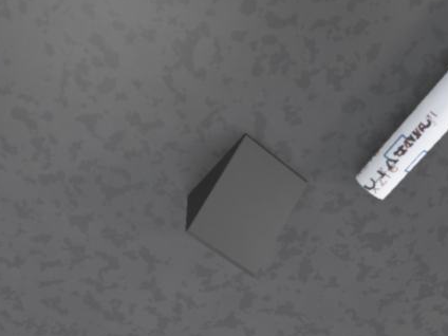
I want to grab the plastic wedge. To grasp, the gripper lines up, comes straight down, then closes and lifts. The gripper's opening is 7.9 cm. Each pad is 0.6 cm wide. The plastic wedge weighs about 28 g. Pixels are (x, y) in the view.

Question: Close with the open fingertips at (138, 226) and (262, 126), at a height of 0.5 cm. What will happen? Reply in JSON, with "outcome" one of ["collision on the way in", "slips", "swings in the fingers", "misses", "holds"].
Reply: {"outcome": "slips"}
